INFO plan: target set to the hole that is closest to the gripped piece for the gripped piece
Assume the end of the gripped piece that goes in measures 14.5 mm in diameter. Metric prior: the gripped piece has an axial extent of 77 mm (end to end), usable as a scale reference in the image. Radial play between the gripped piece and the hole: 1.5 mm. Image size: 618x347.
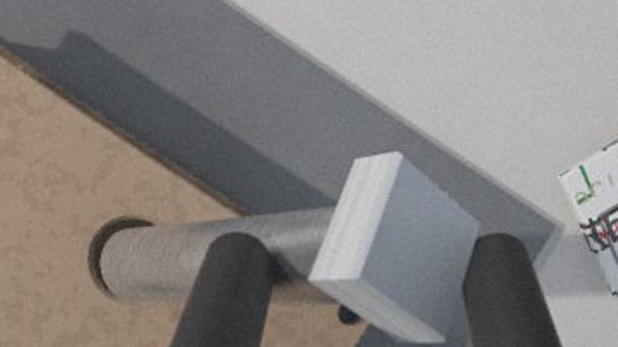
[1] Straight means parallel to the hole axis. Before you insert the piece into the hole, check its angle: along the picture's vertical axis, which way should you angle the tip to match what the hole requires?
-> Up

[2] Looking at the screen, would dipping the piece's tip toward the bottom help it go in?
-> No

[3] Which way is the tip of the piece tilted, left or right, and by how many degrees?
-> Left, 33 degrees
